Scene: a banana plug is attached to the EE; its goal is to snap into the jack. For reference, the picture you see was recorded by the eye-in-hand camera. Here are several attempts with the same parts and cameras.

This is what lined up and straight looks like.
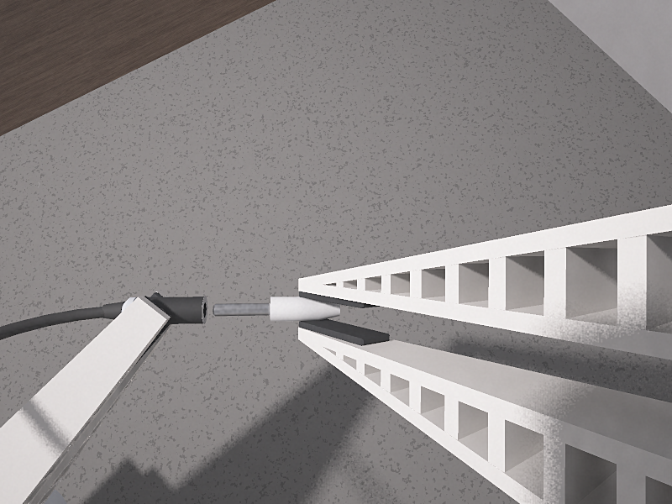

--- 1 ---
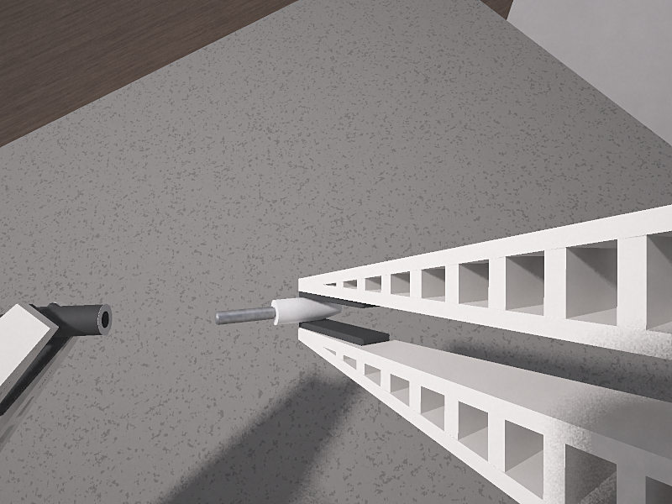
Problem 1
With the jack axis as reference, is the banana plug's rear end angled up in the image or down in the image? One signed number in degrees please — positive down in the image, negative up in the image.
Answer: -3.2
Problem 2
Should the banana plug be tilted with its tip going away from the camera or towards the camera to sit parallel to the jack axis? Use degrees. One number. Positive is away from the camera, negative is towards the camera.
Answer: 18.5
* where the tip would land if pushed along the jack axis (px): (107, 323)

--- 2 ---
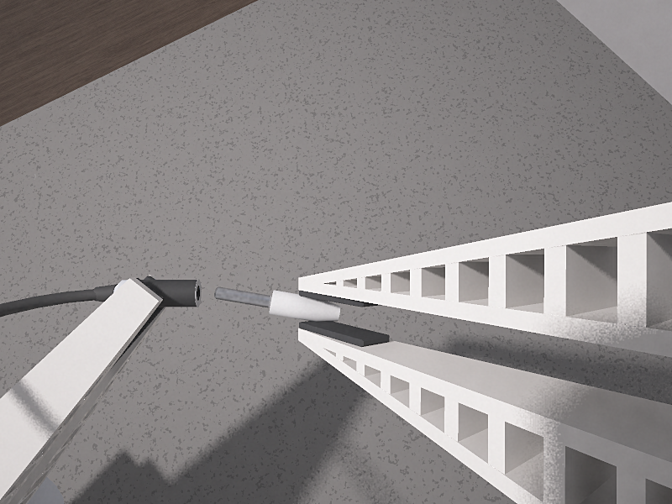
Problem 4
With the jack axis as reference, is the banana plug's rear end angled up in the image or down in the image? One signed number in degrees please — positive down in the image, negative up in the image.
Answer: 10.3
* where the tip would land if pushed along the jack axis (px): (199, 292)

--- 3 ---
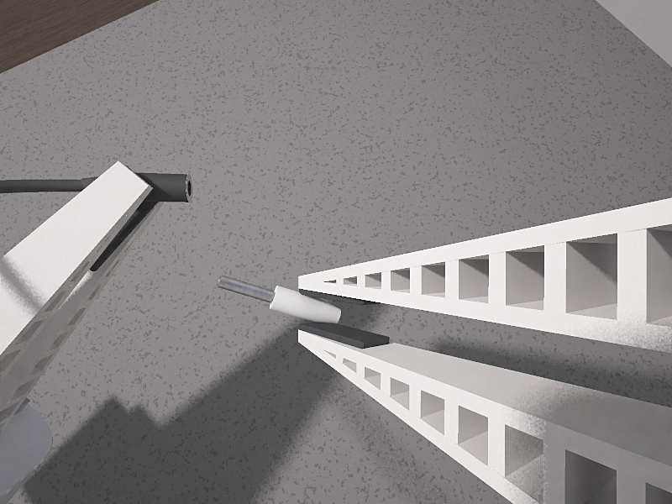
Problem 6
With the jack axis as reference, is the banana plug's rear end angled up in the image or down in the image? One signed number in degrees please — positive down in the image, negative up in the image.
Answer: 18.3
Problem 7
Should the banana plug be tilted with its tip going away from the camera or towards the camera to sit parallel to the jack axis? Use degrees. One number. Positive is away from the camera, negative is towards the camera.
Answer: 5.3
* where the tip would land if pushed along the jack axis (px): (189, 280)

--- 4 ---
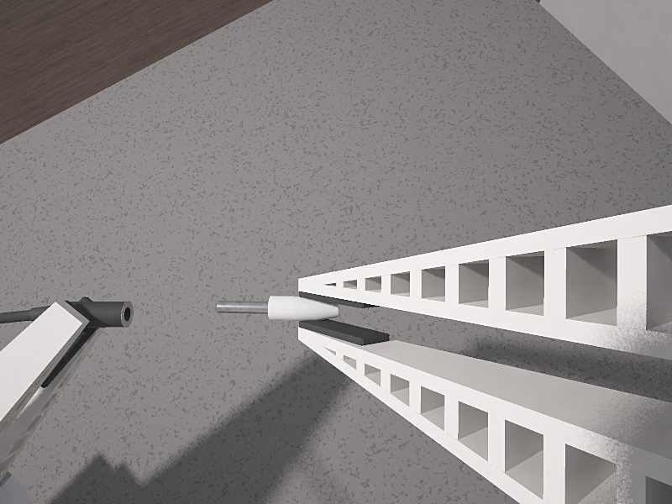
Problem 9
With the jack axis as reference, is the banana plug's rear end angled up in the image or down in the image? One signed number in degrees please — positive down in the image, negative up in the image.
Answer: 1.2
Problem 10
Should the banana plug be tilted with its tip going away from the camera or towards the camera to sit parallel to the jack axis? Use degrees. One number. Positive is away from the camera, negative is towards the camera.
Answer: -6.1
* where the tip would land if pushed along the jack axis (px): (125, 306)
